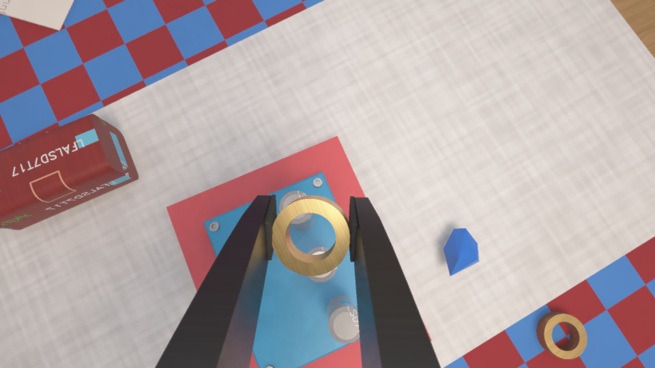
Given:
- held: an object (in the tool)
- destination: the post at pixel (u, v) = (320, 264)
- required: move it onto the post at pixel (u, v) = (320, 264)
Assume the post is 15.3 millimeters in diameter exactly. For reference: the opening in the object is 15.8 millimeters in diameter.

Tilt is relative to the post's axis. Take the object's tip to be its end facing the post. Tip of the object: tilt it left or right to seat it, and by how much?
Left by 5°
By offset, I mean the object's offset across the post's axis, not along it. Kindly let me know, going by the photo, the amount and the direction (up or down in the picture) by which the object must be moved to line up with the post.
Down, 11 mm
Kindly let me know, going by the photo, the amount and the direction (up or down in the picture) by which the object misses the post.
Up, 11 mm
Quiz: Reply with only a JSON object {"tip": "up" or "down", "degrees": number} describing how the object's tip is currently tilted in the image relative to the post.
{"tip": "up", "degrees": 17}
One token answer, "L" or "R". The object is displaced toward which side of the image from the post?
L
